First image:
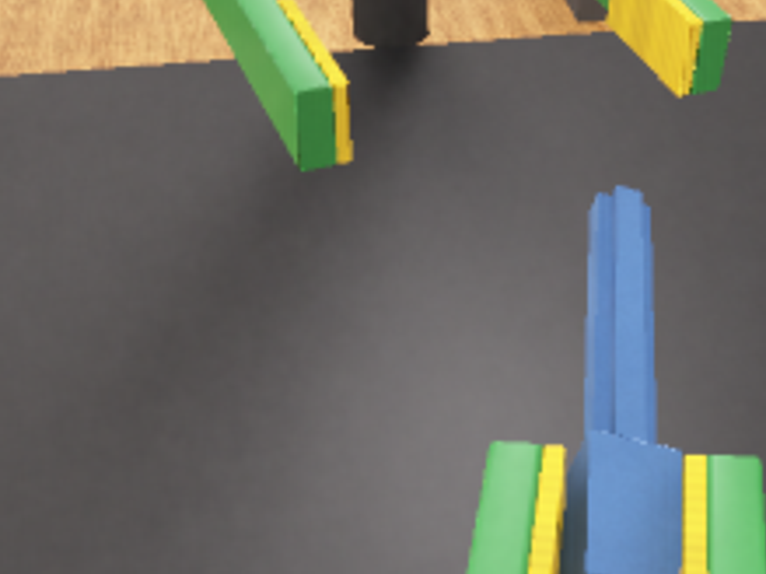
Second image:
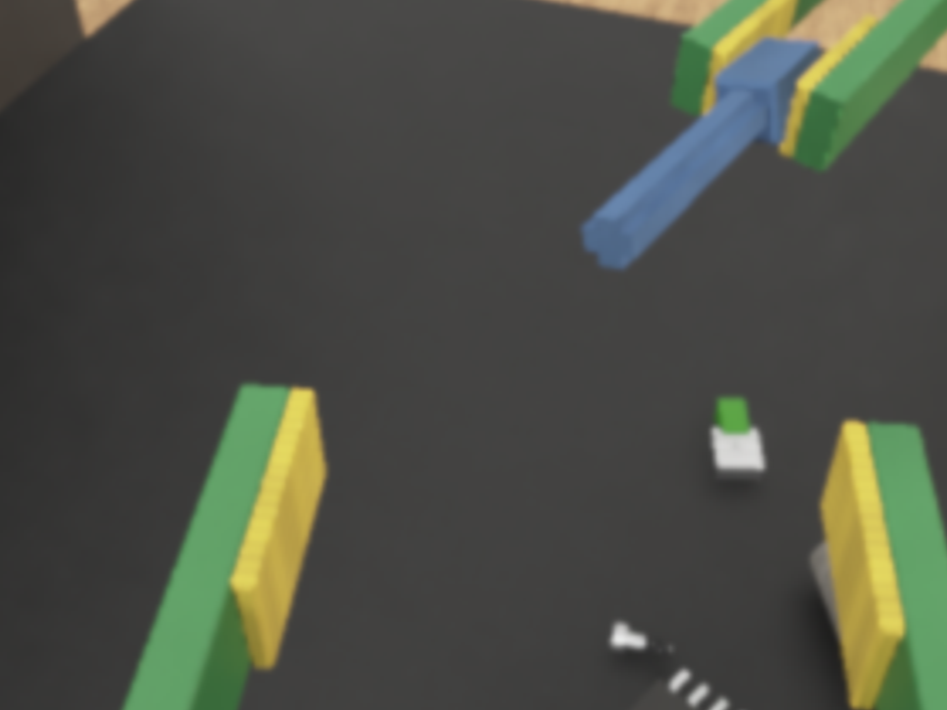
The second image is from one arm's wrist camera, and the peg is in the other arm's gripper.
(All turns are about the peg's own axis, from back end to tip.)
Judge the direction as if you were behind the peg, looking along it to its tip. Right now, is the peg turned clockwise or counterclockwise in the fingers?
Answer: clockwise
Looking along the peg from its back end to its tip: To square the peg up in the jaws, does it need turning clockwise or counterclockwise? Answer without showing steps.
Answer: counterclockwise
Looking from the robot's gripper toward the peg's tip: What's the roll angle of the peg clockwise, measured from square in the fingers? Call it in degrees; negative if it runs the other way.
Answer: 18
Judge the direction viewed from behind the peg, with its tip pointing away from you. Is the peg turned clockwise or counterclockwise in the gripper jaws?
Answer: clockwise
